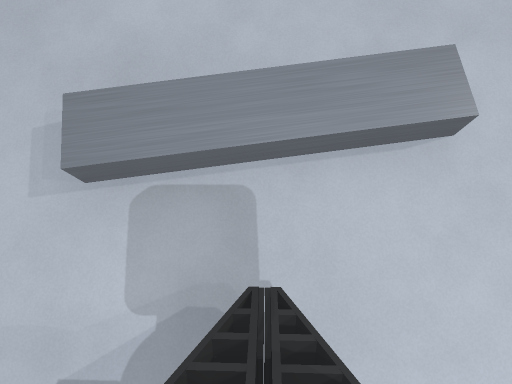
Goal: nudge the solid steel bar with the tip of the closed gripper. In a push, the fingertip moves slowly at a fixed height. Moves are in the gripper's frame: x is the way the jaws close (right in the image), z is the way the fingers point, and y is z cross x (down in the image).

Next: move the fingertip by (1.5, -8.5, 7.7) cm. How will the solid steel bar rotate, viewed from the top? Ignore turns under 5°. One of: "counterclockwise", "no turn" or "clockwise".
counterclockwise

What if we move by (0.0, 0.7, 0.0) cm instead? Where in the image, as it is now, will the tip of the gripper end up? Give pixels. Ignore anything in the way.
(264, 323)
